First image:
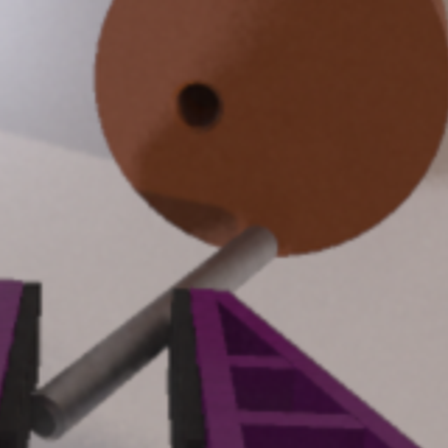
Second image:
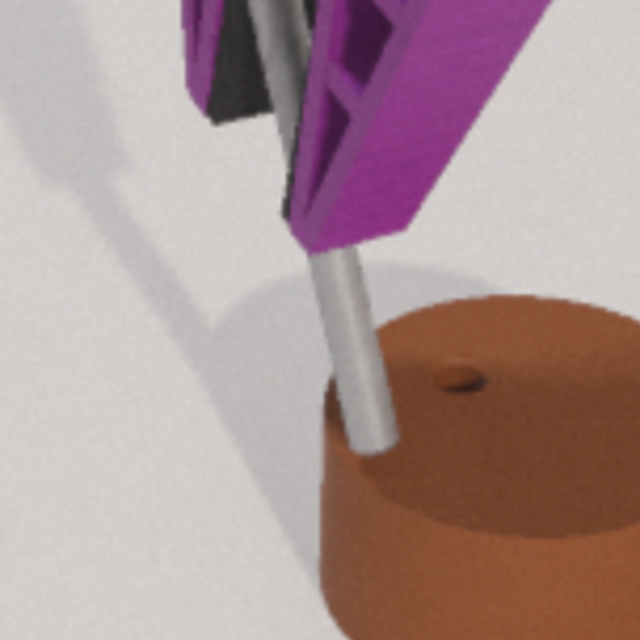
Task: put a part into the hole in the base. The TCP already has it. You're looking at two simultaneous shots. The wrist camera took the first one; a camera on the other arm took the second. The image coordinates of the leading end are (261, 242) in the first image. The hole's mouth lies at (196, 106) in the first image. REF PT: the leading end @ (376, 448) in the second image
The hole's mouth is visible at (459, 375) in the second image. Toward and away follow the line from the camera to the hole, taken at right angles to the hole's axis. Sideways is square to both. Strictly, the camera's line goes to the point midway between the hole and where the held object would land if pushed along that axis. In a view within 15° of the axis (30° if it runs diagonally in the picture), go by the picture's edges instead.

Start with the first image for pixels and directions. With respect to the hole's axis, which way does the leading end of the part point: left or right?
Right

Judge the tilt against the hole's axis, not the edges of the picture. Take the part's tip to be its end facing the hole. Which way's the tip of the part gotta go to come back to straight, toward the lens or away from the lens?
Away

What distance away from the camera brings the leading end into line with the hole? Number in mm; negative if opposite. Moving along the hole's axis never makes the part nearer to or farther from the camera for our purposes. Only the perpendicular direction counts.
-12.1

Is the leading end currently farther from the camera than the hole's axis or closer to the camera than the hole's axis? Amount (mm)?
Farther, 12.1 mm
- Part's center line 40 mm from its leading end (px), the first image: (90, 380)
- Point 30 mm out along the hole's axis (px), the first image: (155, 180)
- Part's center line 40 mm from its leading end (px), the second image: (291, 73)
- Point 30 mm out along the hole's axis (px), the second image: (473, 133)
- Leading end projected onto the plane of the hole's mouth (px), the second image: (376, 464)
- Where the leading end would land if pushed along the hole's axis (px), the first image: (263, 237)

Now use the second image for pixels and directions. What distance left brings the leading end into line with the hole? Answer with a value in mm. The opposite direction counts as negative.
-8.2

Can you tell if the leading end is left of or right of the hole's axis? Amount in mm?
Left, 8.2 mm
